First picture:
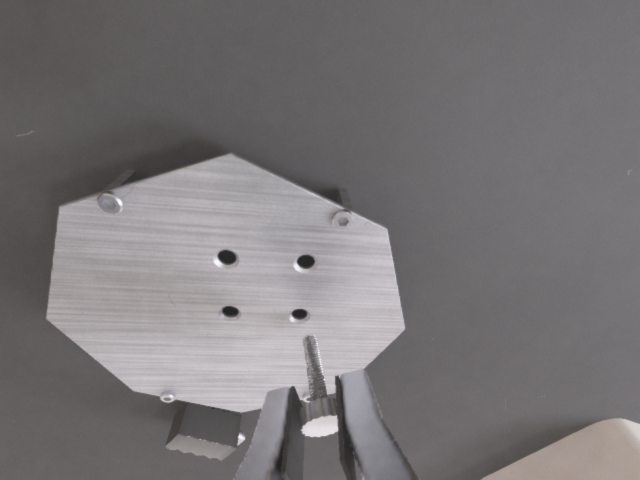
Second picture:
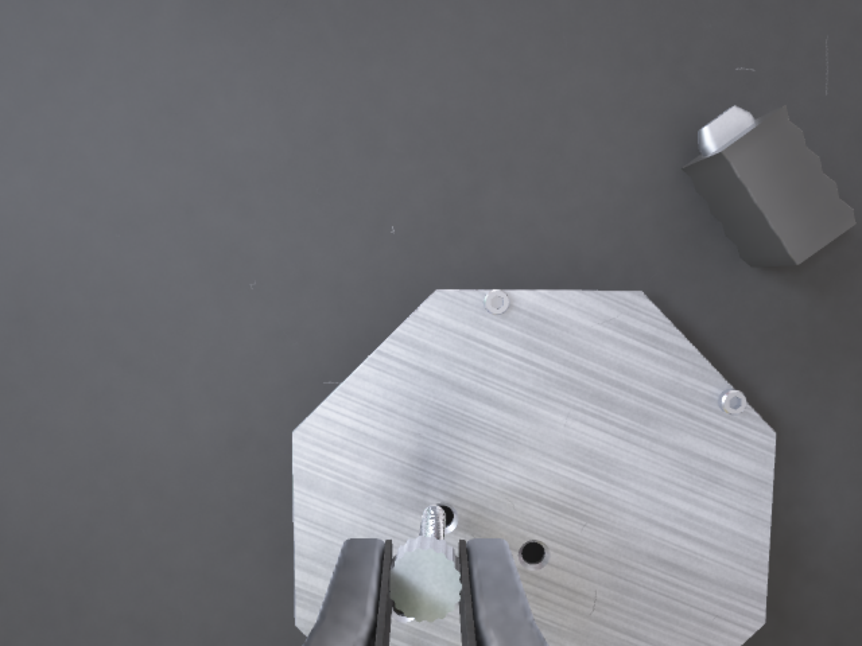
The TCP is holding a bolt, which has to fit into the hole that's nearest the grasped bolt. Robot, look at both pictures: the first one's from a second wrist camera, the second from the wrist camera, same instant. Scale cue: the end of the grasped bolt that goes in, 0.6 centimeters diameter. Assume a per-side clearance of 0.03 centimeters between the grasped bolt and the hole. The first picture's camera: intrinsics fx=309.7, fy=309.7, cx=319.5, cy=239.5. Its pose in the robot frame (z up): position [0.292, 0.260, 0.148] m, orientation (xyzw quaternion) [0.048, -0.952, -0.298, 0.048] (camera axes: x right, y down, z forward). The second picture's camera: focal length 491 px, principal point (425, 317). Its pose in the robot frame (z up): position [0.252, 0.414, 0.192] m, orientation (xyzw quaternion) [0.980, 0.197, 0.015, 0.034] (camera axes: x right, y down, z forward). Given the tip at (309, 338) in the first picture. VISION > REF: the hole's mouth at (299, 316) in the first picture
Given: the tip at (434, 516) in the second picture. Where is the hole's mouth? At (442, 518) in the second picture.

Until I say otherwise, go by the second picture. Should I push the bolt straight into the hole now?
No. Tilt the bolt's tail end 5° right and 4° away from the camera, pivoting on its tip. Shift the bolt 2.1 mm right and 5.0 mm away from the camera. Then slide it straight in.
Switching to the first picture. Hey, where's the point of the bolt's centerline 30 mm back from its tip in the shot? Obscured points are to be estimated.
(322, 419)
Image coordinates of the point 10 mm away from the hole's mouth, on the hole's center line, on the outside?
(299, 336)
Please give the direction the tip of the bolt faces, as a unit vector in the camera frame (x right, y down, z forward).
[-0.17, -0.60, 0.78]
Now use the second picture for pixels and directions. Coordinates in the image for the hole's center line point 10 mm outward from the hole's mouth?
(444, 537)
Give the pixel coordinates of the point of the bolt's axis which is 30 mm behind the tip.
(425, 578)
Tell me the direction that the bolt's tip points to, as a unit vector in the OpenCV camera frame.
[0.07, -0.01, 1.00]
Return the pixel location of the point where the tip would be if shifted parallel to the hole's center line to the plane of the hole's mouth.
(433, 501)
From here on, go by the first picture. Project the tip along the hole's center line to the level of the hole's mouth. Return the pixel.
(308, 322)
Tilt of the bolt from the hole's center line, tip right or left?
left
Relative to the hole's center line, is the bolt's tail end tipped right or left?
right
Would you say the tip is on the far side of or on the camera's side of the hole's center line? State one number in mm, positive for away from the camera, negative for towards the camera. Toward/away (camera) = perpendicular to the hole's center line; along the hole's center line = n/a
3.9
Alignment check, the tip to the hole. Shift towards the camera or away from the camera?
towards
